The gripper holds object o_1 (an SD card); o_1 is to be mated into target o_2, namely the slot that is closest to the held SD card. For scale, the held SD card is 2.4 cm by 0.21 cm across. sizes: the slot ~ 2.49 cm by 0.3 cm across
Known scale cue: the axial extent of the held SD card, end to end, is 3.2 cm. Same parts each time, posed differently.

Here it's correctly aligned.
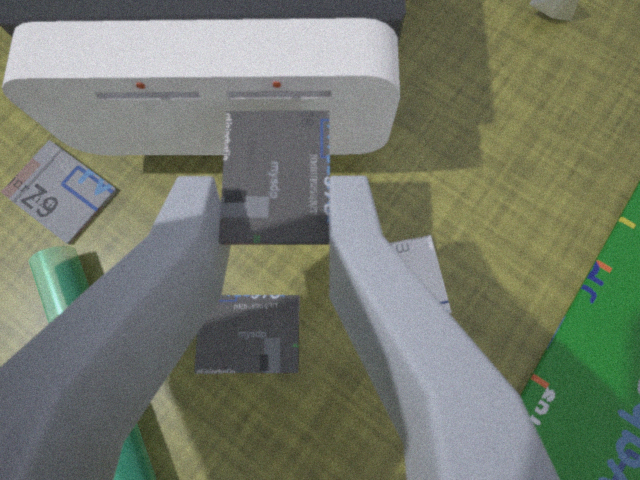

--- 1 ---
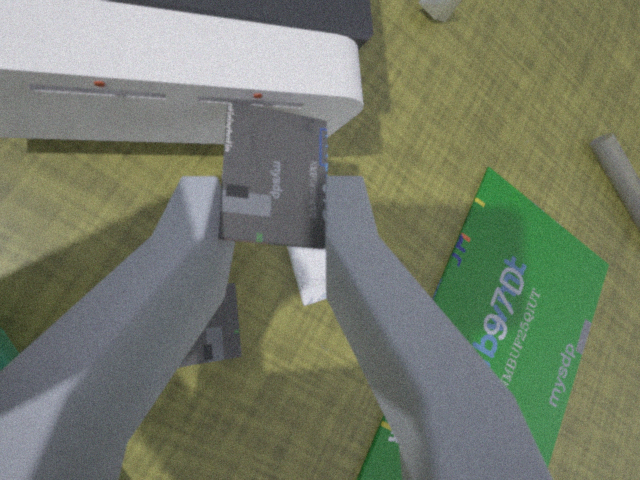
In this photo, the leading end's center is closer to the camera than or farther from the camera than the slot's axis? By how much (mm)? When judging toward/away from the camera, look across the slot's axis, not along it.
farther, 1.5 mm
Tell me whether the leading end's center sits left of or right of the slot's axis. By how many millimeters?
right, 5.8 mm
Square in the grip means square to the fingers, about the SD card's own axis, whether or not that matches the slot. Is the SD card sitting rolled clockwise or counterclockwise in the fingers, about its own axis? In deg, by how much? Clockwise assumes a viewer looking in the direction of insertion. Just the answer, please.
clockwise, 23 deg
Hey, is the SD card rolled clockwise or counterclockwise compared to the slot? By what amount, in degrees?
counterclockwise, 1 deg
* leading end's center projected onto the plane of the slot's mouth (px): [278, 103]
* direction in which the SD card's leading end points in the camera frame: [0.00, -0.97, 0.25]
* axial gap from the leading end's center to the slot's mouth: 2.1 mm

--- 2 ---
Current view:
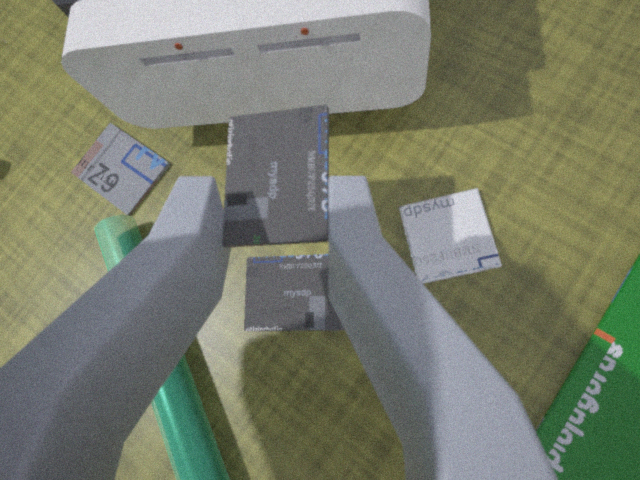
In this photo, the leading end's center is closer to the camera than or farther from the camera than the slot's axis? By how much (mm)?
farther, 2.3 mm
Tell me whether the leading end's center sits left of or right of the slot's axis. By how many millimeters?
left, 6.8 mm
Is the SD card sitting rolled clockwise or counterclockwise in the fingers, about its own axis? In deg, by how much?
counterclockwise, 12 deg
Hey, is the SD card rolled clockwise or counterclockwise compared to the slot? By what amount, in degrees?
counterclockwise, 4 deg
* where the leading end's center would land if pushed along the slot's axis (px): [280, 48]
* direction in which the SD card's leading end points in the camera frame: [0.00, -0.97, 0.25]
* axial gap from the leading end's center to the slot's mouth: 17.6 mm

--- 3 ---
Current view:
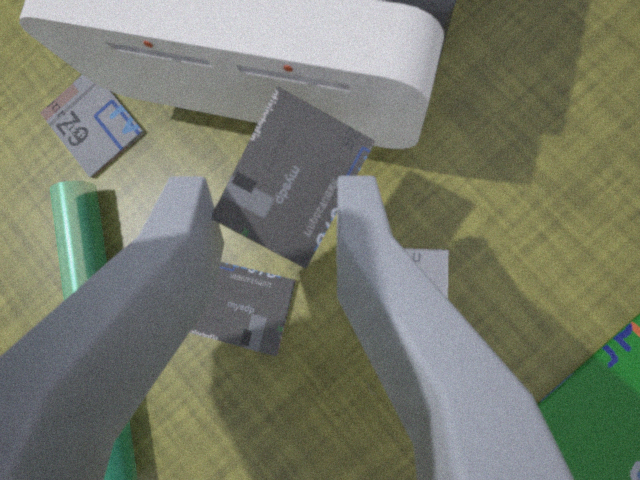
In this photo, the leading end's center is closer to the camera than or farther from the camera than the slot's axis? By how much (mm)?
farther, 1.1 mm
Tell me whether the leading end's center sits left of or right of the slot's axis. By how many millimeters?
right, 9.1 mm
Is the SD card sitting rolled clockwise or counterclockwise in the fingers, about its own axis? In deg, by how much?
clockwise, 2 deg
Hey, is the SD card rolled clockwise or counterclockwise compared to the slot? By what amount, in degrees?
clockwise, 13 deg
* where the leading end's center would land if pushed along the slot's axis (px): [332, 92]
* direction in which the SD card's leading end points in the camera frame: [0.47, -0.88, -0.09]
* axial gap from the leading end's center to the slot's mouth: 5.1 mm

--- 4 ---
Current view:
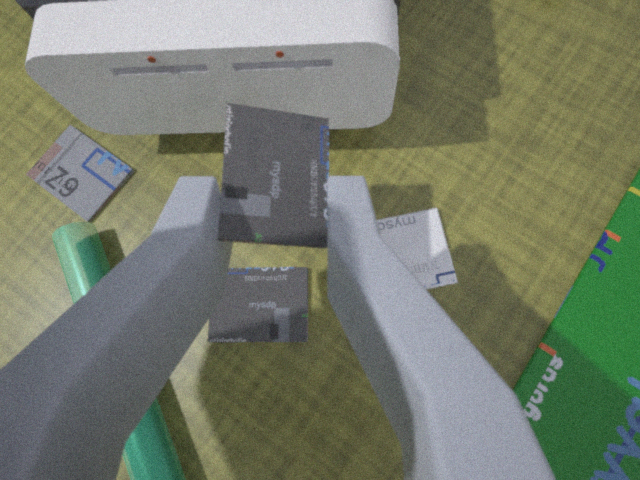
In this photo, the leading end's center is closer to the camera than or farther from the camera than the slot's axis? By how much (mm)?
closer, 1.8 mm
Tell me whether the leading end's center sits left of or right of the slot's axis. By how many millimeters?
left, 0.5 mm
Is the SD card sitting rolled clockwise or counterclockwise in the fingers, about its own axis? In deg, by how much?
clockwise, 17 deg
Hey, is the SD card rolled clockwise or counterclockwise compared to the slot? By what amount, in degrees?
clockwise, 19 deg
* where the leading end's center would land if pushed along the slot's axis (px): [280, 60]
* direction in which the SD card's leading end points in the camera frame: [0.01, -0.97, 0.25]
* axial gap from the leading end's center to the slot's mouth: 14.2 mm
